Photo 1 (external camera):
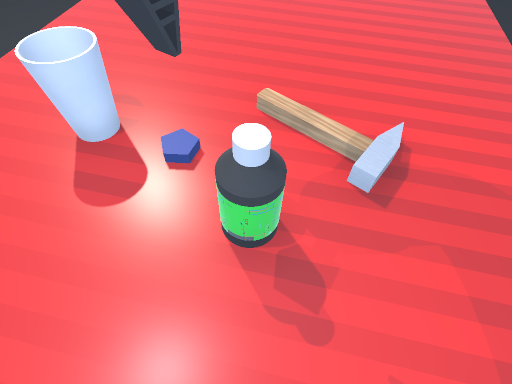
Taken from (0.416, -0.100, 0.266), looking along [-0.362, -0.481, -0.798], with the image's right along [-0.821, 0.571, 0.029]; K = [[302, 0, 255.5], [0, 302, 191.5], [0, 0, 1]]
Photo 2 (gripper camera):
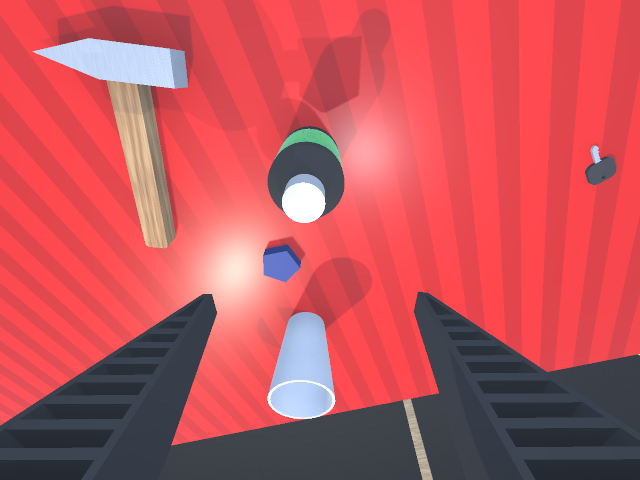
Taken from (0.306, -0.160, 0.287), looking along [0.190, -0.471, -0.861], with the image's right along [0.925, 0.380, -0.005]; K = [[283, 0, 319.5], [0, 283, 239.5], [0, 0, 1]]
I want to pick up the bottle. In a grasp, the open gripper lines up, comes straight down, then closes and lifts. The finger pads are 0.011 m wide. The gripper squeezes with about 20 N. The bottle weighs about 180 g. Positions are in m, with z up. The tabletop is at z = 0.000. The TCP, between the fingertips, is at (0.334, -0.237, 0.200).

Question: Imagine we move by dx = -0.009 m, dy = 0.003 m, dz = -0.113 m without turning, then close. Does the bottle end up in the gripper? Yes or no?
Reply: Yes

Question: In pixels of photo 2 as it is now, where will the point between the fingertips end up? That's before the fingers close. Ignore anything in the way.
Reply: (308, 190)

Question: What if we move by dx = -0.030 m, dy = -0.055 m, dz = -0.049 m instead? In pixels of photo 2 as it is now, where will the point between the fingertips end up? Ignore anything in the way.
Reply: (239, 295)

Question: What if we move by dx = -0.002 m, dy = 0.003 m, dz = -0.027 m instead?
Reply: (314, 259)

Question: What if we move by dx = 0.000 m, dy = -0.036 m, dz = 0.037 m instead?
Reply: (275, 445)

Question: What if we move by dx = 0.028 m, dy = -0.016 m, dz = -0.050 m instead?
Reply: (348, 276)
